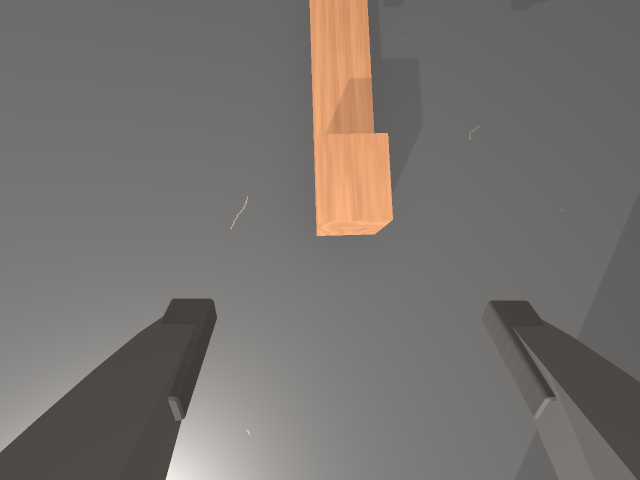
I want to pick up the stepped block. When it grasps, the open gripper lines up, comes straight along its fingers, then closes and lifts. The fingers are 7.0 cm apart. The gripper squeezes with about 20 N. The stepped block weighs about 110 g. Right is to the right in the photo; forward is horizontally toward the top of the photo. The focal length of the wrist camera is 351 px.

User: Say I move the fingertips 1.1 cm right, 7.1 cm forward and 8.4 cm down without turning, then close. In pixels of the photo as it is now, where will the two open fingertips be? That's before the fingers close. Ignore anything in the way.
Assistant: [286, 158] and [420, 160]

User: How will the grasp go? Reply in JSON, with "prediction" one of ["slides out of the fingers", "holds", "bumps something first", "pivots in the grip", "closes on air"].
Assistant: {"prediction": "slides out of the fingers"}

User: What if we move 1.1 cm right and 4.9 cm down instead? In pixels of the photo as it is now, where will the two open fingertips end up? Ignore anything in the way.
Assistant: [276, 299] and [451, 301]

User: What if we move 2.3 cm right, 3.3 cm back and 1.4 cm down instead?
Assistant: [303, 420] and [543, 420]
